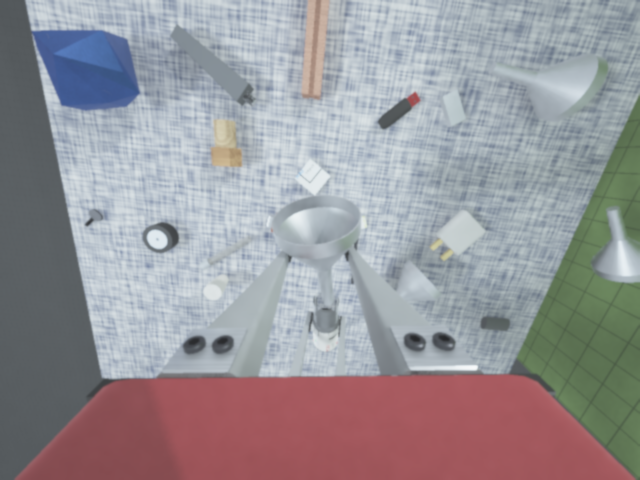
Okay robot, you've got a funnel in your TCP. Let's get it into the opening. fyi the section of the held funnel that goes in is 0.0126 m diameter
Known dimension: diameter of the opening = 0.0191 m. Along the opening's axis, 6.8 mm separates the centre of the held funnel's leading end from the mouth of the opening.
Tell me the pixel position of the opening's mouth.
(326, 300)

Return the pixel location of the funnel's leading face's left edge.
(322, 300)

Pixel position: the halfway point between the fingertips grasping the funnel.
(318, 248)

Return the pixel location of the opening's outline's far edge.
(326, 291)

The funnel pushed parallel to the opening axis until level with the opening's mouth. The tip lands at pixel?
(328, 304)

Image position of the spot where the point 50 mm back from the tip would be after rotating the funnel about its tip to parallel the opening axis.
(329, 263)

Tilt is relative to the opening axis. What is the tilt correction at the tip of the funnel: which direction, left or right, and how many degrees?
Left, 6°

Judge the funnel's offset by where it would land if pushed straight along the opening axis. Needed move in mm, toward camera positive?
-4.2 mm

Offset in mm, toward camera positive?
4.2 mm

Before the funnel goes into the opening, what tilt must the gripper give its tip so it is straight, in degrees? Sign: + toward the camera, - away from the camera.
-6°

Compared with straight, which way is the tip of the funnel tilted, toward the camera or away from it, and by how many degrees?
Toward the camera, 6°
